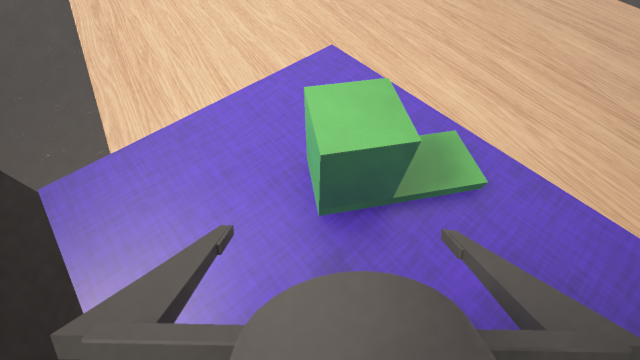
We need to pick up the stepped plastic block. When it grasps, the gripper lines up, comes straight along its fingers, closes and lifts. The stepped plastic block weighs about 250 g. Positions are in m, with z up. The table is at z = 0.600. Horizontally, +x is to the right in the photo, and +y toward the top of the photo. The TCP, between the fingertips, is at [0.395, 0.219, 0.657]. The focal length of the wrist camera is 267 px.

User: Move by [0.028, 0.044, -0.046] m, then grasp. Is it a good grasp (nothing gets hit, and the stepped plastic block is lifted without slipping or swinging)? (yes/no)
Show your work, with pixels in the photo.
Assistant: Open fingertips: [298, 197] and [439, 200]
Their height above the table: 0.011 m
Way in: clear.
The fingers overlap it by 0.014 m from their tips.
They only catch its edge, so the first finger pushes it aside.
Answer: no
